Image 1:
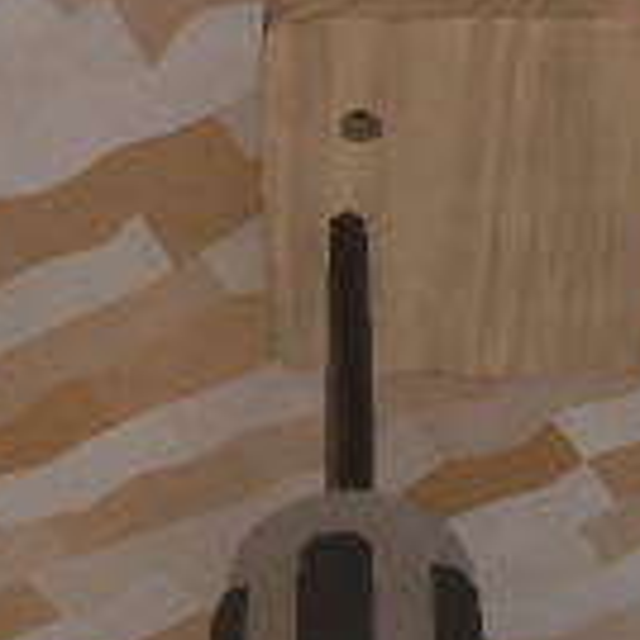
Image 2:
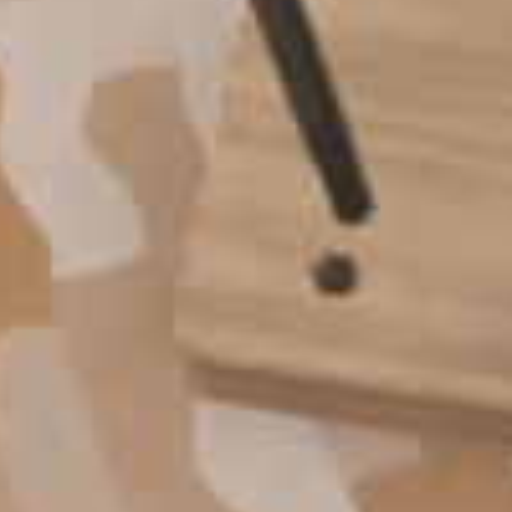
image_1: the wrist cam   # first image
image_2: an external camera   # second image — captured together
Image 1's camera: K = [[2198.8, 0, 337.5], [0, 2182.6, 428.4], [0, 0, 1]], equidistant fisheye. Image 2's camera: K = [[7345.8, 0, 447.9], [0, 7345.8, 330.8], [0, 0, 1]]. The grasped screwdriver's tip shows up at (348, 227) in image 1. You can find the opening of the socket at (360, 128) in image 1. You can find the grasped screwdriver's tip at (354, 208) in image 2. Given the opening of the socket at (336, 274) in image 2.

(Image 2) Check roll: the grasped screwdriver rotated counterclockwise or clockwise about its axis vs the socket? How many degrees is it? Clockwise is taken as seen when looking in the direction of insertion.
Unclear from this view: somewhere between 9° clockwise and 20° counterclockwise. A closer look or another angle would help.
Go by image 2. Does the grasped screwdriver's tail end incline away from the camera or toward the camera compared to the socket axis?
away
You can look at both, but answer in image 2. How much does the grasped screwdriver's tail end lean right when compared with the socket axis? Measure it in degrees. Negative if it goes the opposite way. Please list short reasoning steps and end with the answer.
Tip at (354, 208)
30 mm back along its center line: (285, 25)
If it were straight, that would be at (354, 36)
The difference has a component of 69.2 px left
At about 11.8 px/mm, that's 69.2 / 11.8 = 5.9 mm
Its tail end leans asin(5.9 / 30) = 11° that way, so its tip points right
Final answer: -11
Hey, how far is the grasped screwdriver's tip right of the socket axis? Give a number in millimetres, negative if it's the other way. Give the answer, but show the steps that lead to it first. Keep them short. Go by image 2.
Tip at (354, 208), socket at (336, 274)
Gap along the axis ≈ 15.1 mm
Pushed straight in, it lands at (354, 289)
Its miss has a component of 17.4 px right
Scale that way ≈ 11.1 px/mm
Offset = 17.4 / 11.1 = 1.6 mm
Final answer: 1.6
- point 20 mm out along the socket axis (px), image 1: (359, 243)
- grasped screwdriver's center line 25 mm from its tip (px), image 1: (349, 346)
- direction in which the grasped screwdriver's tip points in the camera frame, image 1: [0.00, -0.53, 0.85]
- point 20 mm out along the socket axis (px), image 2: (336, 165)
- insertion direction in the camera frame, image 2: [-0.01, 0.47, 0.88]
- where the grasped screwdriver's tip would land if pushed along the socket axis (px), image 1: (348, 142)
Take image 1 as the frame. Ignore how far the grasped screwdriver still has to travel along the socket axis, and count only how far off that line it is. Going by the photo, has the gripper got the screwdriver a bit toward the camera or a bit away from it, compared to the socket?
A bit away from the camera, 1.8 mm.
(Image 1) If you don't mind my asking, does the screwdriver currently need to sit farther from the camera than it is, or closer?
closer
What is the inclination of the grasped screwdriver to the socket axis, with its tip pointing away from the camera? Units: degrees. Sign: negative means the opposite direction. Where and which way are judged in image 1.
12
